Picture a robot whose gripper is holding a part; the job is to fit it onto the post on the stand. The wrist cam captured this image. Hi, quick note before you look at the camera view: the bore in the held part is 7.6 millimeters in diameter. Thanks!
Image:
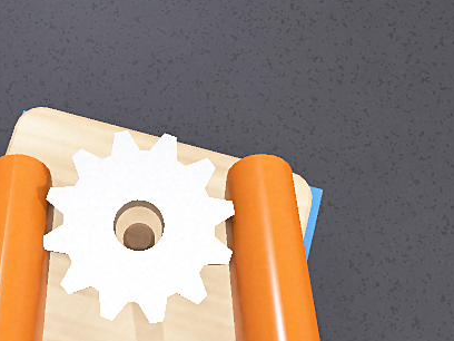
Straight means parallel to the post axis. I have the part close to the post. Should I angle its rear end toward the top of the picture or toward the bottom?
Top
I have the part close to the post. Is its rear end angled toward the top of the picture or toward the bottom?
Bottom
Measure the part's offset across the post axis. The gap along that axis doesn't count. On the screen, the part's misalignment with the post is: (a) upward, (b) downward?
(b) downward
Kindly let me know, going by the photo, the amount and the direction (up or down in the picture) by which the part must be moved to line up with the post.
Up, 1 mm
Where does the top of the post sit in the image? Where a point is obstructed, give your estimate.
x=139, y=237
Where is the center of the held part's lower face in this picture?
x=138, y=229
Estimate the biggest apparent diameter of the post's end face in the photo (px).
25 px
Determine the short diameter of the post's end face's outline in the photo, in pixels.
24 px
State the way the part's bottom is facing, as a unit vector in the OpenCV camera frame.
[0.00, 0.15, 0.99]
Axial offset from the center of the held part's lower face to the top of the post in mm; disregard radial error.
Unclear when looking along the axis: roughly 0 to 15 mm. A side view would settle it.
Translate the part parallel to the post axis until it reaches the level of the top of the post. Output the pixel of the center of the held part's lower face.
x=139, y=242
